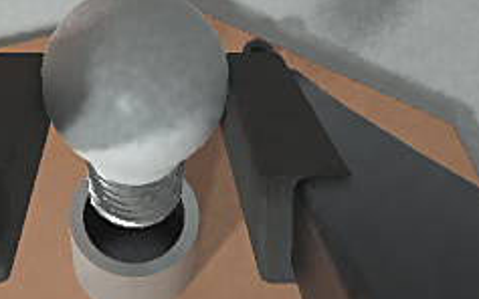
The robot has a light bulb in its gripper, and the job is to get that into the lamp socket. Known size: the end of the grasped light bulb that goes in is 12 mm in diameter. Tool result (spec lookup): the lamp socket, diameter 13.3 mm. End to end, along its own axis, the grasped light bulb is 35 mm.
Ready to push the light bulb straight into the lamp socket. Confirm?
Yes. It's lined up and straight, so push it straight in.
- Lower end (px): [135, 185]
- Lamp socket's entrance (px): [134, 215]
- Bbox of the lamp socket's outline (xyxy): [82, 169, 185, 263]
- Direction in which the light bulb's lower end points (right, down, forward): [0.00, 0.61, 0.79]
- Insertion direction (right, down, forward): [0.00, 0.61, 0.79]
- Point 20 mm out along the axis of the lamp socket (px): [133, 139]
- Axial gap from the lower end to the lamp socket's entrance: 8.3 mm
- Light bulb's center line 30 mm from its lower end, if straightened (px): [135, 52]
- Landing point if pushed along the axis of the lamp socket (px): [135, 214]
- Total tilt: 0°
